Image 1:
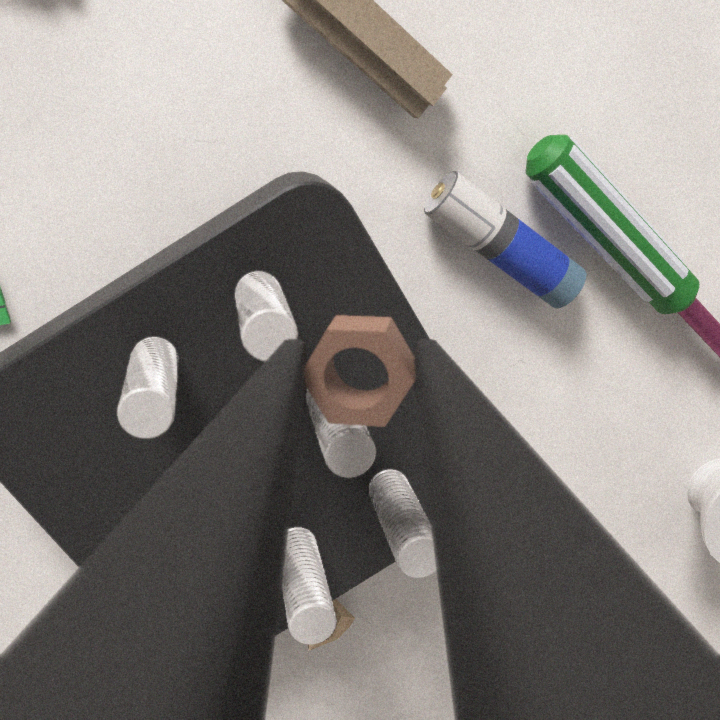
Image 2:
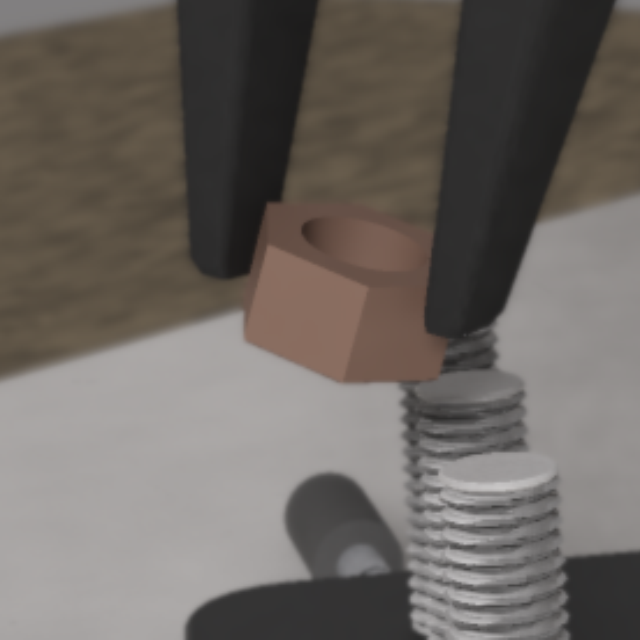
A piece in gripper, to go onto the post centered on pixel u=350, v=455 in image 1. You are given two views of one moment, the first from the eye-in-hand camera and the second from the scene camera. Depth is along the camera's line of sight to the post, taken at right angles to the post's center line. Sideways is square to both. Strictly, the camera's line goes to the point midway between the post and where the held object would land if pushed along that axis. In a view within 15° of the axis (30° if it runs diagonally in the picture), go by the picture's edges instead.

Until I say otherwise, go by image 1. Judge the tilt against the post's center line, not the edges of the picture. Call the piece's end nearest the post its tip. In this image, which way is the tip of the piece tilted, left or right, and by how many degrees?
Right, 18 degrees
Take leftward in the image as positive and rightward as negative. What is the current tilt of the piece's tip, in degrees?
-18°
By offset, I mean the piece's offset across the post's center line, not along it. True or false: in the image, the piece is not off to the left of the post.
True
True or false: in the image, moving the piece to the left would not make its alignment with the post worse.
True
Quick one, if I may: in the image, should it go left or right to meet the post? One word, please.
left
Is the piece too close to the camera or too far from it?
Too close
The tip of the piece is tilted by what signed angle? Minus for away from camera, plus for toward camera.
-8°
